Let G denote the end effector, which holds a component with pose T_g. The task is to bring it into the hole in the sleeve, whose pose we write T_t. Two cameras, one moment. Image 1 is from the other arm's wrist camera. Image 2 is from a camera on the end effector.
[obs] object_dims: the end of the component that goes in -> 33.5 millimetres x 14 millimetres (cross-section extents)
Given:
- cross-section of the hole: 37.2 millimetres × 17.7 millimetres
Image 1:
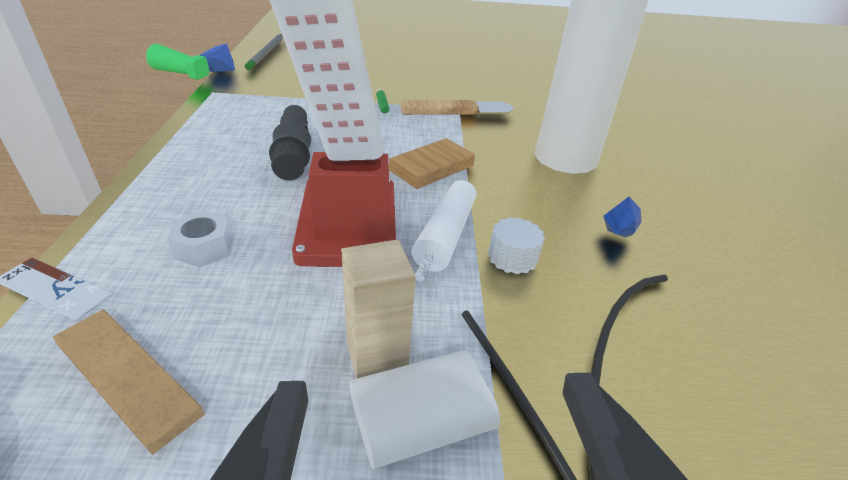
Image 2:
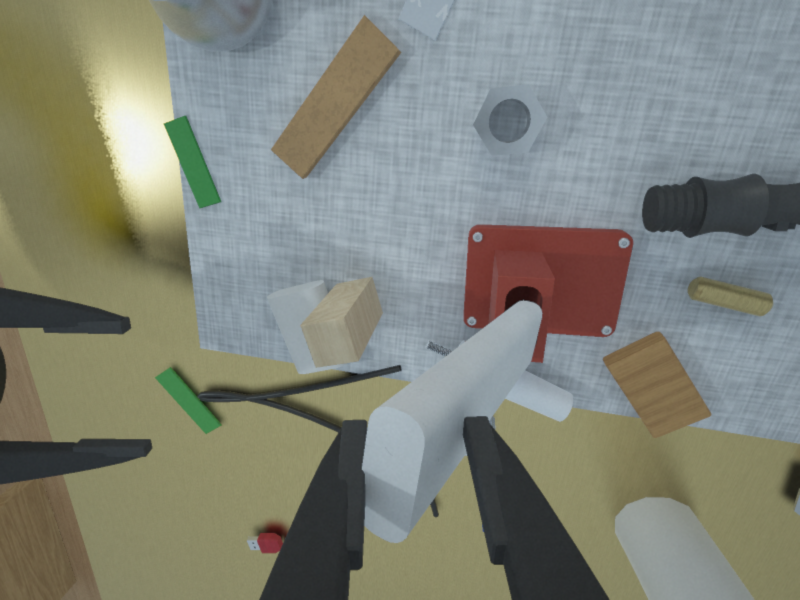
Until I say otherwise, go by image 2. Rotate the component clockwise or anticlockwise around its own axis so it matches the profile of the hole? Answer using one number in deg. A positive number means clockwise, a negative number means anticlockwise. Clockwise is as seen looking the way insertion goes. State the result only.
-6
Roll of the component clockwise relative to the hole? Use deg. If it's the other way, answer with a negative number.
6
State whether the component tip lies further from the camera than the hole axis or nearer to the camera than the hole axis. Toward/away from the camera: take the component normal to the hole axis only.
Further
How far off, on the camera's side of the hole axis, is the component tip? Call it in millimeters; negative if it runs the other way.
-3.2
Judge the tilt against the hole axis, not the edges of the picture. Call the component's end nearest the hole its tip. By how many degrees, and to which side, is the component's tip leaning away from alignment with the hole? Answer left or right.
15 degrees, right
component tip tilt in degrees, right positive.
15
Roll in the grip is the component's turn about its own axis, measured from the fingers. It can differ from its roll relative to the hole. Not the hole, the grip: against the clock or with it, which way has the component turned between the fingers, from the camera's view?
with
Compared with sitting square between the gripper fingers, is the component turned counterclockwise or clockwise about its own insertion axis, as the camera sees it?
Clockwise
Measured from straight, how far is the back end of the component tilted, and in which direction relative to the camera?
15°, toward the camera
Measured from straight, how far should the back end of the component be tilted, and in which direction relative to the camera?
15°, away from the camera
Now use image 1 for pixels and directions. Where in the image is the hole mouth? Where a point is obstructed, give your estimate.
(349, 163)
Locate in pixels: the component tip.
(355, 150)
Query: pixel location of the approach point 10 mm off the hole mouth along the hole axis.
(349, 148)
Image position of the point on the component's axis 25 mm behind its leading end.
(346, 119)
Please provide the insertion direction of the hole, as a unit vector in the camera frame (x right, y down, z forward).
[-0.06, 0.77, 0.64]
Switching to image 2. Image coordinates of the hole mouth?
(521, 320)
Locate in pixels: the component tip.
(522, 334)
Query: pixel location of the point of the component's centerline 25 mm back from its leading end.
(509, 348)
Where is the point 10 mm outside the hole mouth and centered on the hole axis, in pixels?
(523, 329)
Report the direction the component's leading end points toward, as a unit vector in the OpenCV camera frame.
[0.47, -0.17, 0.86]
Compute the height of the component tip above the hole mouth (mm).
8.5
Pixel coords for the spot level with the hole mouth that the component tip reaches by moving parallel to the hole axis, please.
(520, 327)
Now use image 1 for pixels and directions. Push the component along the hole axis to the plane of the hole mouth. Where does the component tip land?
(355, 163)
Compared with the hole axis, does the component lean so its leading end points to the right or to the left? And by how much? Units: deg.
10 degrees right
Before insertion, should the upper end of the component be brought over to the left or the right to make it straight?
right
